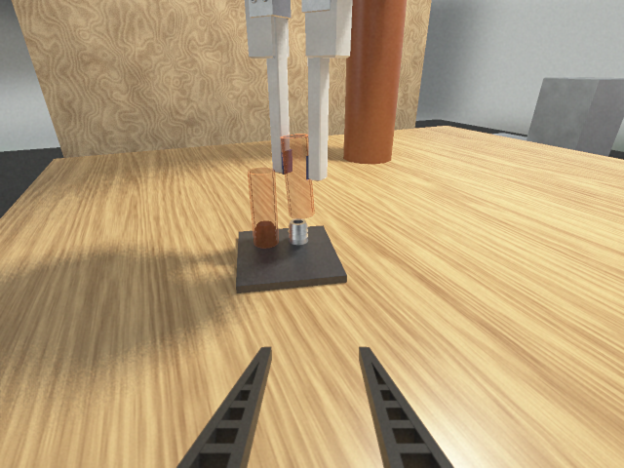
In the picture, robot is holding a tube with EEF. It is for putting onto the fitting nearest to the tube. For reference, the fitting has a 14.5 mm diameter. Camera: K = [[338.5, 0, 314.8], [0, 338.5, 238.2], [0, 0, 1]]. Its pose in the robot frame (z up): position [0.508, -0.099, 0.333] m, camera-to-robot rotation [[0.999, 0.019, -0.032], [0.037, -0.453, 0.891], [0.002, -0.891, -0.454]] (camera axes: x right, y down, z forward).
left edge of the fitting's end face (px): [290, 221]
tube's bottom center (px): [301, 214]
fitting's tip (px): [297, 221]
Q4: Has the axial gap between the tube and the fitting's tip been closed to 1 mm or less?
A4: no
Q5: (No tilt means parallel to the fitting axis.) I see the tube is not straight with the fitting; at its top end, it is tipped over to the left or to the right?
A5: It is tipped to the left.
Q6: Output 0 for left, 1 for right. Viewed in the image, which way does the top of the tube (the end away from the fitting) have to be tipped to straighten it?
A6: 1
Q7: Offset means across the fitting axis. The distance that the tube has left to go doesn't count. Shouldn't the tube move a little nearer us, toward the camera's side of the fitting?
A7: No
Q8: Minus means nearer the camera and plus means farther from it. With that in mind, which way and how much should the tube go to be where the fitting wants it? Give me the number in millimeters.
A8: +3 mm
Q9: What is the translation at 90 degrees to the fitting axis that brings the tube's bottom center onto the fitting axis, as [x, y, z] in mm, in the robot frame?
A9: [-3.1, 2.9, 0.0]
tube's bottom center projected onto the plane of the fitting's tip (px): [302, 223]
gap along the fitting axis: 7 mm
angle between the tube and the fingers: 5°
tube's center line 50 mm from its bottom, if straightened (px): [300, 140]
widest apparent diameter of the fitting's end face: 16 px
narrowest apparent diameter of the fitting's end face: 6 px
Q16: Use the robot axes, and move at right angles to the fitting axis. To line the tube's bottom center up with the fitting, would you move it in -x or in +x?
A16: -x
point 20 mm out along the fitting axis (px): [297, 194]
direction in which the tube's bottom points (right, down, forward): [0.08, 0.91, 0.41]
